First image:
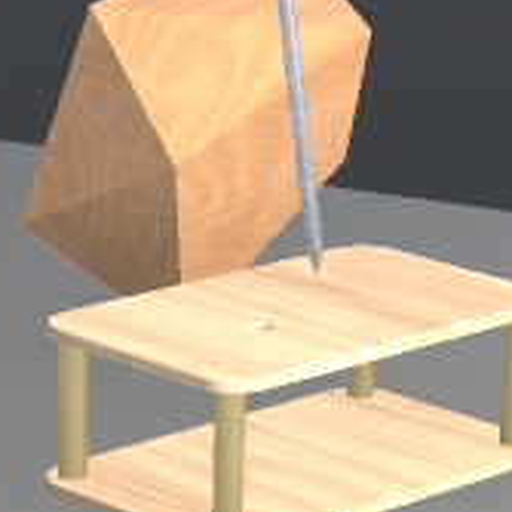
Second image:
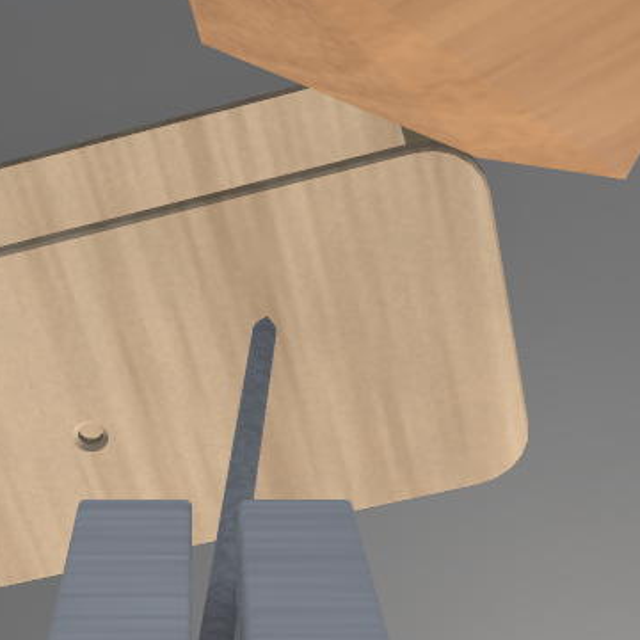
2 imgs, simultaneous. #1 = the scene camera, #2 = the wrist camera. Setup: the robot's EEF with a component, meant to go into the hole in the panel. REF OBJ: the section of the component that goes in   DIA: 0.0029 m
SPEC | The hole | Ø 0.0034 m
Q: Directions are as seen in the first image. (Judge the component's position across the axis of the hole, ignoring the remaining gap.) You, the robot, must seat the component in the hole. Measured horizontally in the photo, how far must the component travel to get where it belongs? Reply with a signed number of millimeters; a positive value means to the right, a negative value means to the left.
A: -9.6 mm

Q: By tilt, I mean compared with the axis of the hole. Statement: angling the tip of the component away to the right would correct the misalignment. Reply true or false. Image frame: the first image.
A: false

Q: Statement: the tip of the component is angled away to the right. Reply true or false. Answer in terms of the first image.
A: true

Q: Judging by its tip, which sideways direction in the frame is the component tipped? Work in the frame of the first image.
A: Right

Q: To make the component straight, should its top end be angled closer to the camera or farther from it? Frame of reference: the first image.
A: It should be angled closer to the camera.

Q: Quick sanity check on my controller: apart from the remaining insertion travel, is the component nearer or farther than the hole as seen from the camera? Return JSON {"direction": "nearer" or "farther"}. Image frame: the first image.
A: {"direction": "farther"}
